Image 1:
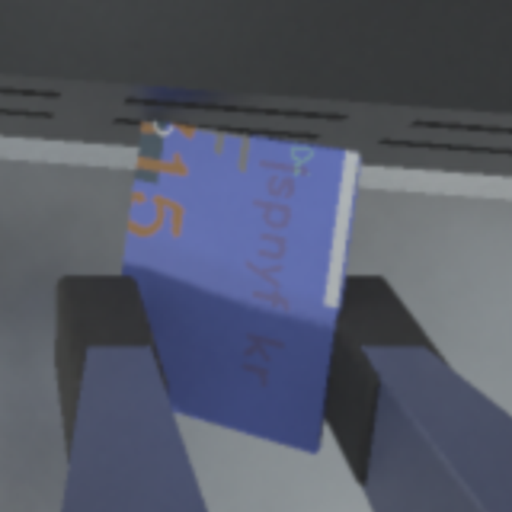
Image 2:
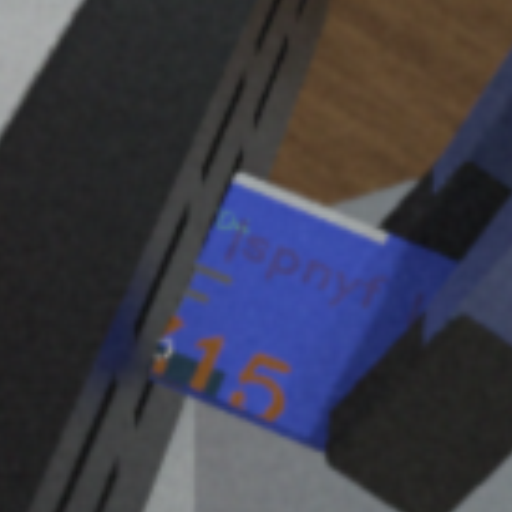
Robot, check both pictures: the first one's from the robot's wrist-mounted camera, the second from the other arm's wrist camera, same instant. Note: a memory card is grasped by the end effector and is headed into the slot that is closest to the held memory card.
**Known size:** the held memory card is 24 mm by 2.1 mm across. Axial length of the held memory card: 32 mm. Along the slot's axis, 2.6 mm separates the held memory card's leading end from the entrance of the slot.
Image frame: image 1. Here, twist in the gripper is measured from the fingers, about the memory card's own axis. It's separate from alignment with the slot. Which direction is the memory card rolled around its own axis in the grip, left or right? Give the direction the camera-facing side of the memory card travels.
left

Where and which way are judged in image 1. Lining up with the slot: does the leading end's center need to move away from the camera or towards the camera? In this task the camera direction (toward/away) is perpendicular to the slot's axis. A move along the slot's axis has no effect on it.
towards

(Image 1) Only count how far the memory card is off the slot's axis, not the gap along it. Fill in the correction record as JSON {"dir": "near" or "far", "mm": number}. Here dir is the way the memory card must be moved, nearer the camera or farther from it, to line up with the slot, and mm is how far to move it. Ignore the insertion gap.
{"dir": "near", "mm": 1}

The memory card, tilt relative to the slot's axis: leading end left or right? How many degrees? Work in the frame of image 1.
right, 7 degrees

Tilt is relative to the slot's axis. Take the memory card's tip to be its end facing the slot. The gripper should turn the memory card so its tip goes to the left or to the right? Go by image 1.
So the tip goes to the left.

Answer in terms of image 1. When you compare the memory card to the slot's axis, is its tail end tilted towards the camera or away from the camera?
away

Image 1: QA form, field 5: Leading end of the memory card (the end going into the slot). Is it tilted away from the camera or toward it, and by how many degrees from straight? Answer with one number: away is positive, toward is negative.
-16°

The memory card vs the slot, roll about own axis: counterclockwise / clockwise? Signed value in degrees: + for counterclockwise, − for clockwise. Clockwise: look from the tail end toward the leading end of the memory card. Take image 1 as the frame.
28

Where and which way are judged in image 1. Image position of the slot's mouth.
(235, 109)

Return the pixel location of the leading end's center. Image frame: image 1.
(247, 134)

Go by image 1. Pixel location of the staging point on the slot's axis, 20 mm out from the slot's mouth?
(232, 293)

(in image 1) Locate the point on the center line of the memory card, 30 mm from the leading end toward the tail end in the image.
(210, 402)

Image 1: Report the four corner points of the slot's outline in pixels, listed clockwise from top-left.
(126, 97), (350, 115), (342, 120), (123, 103)

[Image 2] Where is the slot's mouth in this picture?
(162, 269)

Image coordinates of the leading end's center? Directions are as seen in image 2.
(191, 272)

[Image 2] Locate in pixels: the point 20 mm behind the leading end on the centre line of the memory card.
(380, 351)

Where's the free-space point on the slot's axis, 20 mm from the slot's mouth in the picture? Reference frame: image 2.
(366, 293)

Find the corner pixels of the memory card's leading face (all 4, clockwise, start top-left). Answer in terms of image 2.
(237, 171), (233, 181), (144, 377), (147, 368)

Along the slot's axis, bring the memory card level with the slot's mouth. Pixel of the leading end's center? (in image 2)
(166, 269)

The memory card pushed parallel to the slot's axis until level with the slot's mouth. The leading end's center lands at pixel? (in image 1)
(248, 112)

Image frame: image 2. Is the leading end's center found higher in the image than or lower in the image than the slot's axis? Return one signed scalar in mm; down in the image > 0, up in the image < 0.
0

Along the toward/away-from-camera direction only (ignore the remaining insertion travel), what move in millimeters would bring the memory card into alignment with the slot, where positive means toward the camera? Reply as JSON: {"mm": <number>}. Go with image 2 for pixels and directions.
{"mm": 2}

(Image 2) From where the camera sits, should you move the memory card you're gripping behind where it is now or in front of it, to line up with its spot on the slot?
In front
